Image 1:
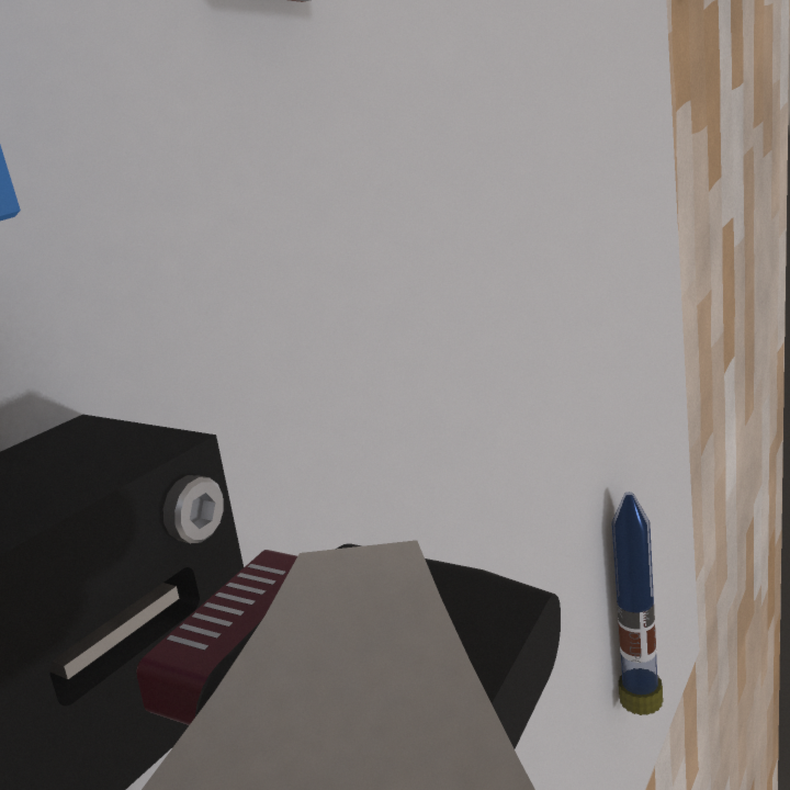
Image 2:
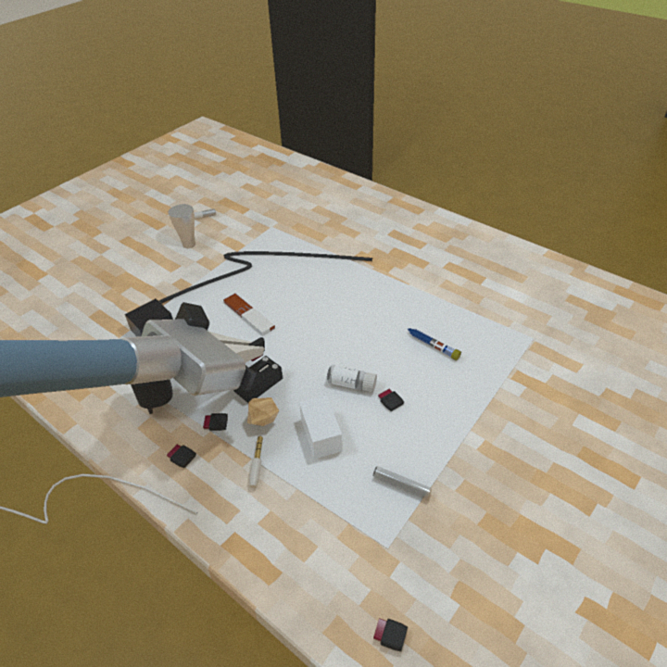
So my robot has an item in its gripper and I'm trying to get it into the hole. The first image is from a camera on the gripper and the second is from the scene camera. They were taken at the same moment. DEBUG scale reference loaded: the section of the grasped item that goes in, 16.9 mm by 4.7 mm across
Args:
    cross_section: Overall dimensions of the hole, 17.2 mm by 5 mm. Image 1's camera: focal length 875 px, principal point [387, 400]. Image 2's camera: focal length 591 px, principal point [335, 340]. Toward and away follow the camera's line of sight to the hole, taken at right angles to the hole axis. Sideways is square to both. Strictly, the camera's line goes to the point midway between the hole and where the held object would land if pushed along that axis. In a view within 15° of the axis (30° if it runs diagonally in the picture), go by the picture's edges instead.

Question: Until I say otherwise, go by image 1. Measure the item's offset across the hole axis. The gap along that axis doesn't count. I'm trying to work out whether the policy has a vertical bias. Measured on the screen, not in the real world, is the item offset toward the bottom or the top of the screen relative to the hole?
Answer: Top

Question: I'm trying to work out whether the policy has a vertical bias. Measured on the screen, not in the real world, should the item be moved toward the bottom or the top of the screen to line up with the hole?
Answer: Bottom

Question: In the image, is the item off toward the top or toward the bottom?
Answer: Top

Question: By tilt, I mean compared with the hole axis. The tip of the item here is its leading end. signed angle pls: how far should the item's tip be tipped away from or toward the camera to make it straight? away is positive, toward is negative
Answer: +6°

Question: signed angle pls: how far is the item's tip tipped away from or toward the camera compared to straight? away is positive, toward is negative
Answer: -6°

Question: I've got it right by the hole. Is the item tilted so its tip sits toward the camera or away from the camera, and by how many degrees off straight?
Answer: Tip toward the camera, 6°

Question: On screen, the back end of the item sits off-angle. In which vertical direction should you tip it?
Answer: Down

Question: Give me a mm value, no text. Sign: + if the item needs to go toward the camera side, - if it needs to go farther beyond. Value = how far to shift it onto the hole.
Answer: -6.5

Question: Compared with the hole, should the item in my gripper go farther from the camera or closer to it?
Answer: It should go farther from the camera.

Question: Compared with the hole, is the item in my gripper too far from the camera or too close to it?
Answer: It's too close to the camera.
